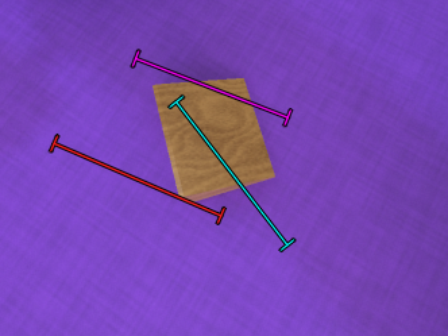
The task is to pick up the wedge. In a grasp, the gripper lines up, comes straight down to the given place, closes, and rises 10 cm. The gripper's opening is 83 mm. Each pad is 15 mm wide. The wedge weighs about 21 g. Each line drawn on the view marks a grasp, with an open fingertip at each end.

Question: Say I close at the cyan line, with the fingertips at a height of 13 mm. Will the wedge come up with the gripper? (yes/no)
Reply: no
